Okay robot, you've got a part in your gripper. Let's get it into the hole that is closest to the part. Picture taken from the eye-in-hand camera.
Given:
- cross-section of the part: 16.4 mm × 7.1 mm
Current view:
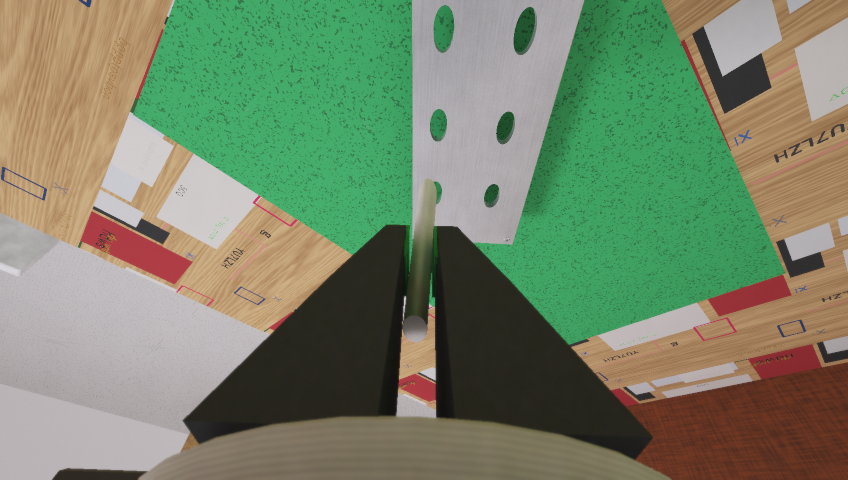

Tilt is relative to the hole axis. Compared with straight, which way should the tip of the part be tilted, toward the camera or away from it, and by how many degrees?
Away from the camera, 3.8°

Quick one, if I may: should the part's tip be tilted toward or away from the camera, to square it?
Away

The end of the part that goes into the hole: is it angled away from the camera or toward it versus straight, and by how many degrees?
Toward the camera, 3.8°

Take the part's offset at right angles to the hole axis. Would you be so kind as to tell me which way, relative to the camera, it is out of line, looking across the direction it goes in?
Toward the camera

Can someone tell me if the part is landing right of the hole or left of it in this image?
It's landing left of it.

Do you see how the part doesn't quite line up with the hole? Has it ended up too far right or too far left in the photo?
It's ended up too far left.
